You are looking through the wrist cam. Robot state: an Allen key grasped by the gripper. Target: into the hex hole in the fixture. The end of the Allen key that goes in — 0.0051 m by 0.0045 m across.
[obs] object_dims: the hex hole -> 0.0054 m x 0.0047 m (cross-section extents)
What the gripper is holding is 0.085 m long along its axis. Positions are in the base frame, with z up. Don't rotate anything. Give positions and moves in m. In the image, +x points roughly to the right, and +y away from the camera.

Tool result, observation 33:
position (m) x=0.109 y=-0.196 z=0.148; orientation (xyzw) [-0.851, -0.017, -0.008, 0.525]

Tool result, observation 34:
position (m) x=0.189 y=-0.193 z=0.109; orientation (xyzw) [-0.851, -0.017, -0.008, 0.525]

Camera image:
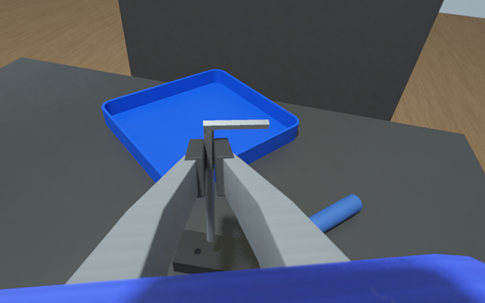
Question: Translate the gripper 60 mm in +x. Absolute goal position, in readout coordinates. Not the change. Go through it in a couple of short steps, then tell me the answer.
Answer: Now at x=0.189 y=-0.193 z=0.109
Move by x=0.060 y=0.000 z=0.000
x: 0.189 + 0.060 = 0.249
y: -0.193 + 0.000 = -0.193
z: 0.109 + 0.000 = 0.109
=> x=0.249 y=-0.193 z=0.109
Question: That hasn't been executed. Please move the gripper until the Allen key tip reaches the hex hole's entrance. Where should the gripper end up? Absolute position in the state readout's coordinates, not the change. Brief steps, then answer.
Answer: Now at x=0.189 y=-0.193 z=0.109
Move by x=-0.009 y=0.004 z=-0.019
x: 0.189 - 0.009 = 0.180
y: -0.193 + 0.004 = -0.189
z: 0.109 - 0.019 = 0.090
=> x=0.180 y=-0.189 z=0.090
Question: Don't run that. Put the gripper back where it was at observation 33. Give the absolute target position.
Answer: x=0.109 y=-0.196 z=0.148
